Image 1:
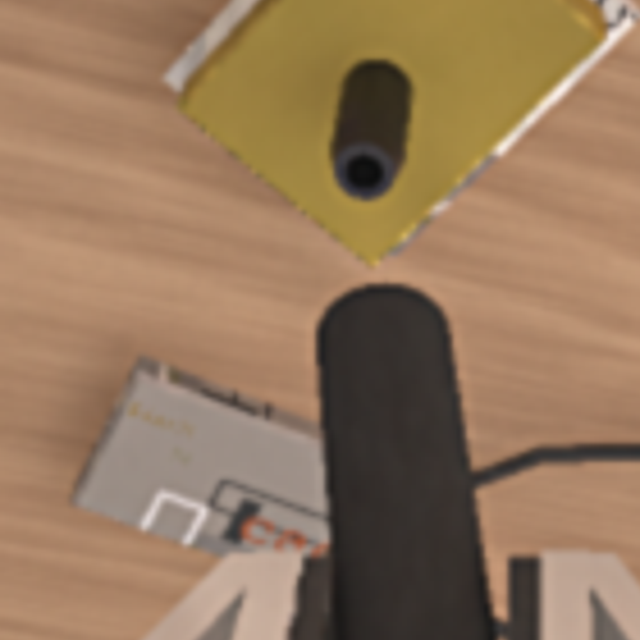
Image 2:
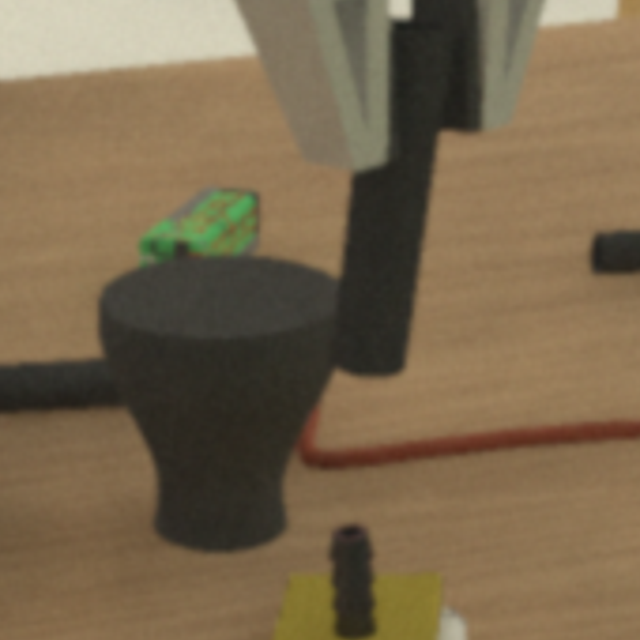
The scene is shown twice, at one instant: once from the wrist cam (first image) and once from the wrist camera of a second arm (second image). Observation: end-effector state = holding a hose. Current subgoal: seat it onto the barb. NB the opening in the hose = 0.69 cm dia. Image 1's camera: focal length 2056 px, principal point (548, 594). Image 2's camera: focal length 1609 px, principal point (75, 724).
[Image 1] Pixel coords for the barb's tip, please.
(364, 172)
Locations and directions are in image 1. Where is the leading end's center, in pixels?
(382, 336)
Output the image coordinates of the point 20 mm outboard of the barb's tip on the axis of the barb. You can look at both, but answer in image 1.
(345, 290)
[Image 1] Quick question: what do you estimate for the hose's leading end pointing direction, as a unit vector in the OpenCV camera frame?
[-0.12, -0.68, 0.72]
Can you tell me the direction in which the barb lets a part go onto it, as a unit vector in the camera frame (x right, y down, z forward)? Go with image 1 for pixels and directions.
[0.00, -0.61, 0.80]
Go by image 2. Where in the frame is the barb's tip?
(350, 532)
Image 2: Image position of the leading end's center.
(367, 365)
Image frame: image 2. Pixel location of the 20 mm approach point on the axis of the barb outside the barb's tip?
(343, 397)
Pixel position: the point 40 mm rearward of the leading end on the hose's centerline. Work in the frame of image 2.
(409, 43)
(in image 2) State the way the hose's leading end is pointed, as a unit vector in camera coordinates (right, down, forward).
[-0.02, 0.83, 0.56]
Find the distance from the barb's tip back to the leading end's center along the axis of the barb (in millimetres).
24 mm
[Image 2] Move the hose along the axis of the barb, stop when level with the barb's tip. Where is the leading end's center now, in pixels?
(374, 528)
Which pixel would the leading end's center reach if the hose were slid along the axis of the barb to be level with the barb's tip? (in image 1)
(401, 189)
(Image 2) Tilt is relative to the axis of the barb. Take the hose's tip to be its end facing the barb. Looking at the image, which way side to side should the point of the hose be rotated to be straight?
Right
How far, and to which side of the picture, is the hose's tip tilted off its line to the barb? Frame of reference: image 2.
9° to the left
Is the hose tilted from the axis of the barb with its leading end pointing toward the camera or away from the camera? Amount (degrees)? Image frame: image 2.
0°
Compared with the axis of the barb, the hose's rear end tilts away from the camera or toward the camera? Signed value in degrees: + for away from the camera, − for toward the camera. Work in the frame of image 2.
0
